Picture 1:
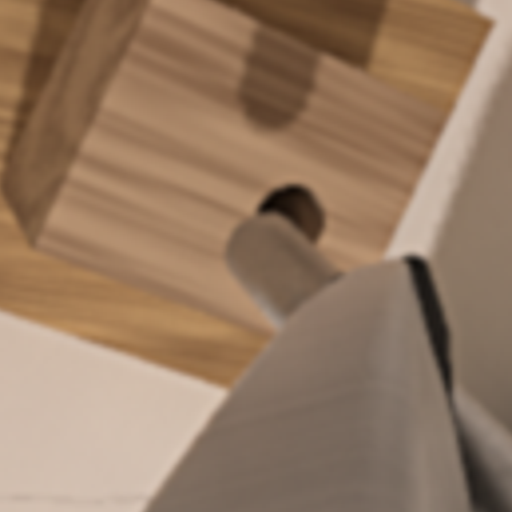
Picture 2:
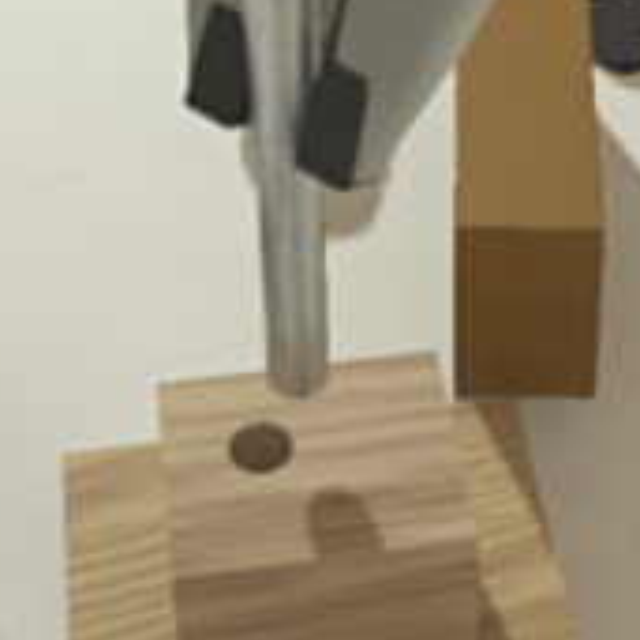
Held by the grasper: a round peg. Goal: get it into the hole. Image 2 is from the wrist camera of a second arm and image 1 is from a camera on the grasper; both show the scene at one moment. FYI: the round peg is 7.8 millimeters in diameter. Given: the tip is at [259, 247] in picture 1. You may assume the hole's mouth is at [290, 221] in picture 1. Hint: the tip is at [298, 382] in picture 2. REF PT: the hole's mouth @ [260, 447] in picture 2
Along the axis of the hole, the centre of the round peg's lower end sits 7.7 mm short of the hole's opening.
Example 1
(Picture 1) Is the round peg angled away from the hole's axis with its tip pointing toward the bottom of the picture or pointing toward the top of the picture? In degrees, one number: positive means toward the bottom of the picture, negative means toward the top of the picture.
-2
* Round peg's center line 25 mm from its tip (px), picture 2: [291, 224]
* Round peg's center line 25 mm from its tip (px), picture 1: [346, 341]
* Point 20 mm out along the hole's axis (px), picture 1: [358, 279]
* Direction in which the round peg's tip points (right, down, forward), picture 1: [-0.38, -0.21, 0.90]
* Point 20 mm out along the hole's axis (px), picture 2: [254, 329]
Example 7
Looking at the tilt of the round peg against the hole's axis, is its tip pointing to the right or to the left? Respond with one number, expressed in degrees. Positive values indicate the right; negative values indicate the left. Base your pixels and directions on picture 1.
1
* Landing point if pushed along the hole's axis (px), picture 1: [237, 226]
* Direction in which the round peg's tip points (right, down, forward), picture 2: [0.01, 0.86, 0.51]
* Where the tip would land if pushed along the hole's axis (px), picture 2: [300, 426]
